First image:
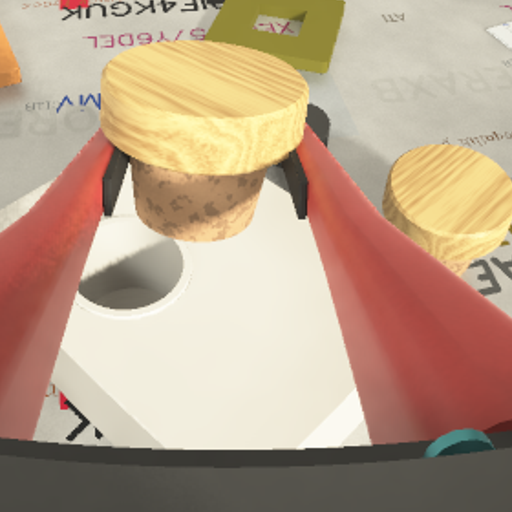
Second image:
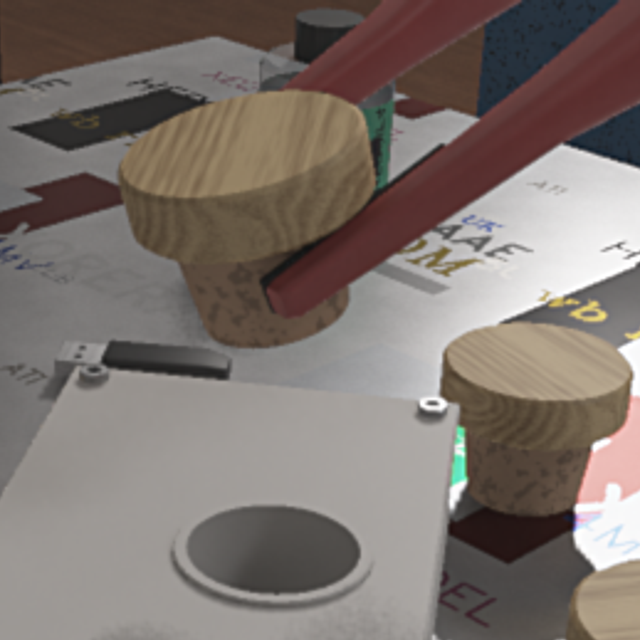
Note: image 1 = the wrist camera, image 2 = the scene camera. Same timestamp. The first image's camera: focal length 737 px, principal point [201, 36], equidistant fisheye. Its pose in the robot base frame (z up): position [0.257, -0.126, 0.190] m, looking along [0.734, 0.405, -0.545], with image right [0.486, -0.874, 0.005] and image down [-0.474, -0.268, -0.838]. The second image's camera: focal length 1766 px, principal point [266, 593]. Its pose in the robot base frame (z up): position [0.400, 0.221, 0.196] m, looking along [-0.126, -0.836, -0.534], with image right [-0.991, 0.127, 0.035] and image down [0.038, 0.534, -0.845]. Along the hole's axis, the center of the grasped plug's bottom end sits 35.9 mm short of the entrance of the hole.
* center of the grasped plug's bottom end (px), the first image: [194, 208]
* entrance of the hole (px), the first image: [125, 263]
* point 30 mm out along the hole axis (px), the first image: [117, 185]
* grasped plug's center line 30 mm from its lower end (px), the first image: [205, 85]
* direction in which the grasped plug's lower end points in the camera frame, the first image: [-0.08, 0.94, 0.33]
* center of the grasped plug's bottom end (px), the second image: [276, 310]
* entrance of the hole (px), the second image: [273, 548]
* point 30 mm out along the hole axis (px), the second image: [279, 396]
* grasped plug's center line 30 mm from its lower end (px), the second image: [242, 154]
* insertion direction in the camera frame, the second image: [-0.04, 0.84, 0.53]
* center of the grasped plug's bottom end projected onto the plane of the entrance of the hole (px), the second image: [269, 486]
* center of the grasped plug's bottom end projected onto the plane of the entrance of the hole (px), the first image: [194, 302]

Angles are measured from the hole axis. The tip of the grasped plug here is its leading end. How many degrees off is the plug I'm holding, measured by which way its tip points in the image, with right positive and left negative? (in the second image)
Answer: 13°

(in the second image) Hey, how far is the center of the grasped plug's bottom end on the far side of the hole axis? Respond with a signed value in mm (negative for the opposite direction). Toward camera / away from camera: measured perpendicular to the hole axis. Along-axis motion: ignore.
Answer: 22.6

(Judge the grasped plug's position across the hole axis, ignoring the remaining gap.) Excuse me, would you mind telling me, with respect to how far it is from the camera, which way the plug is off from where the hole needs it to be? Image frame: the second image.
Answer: Too far from the camera

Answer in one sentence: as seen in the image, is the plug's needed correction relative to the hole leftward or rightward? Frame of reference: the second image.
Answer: Its needed correction is rightward.

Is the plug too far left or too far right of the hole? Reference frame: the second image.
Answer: left

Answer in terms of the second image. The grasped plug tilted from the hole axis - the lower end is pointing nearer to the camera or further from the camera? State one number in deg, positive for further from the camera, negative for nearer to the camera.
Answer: 5

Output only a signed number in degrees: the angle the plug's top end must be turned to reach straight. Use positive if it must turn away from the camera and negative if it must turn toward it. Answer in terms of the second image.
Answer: 5

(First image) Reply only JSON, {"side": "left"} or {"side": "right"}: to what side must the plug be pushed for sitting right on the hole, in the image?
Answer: {"side": "left"}

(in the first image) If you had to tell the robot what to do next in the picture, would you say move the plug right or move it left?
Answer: I'd say move it left.
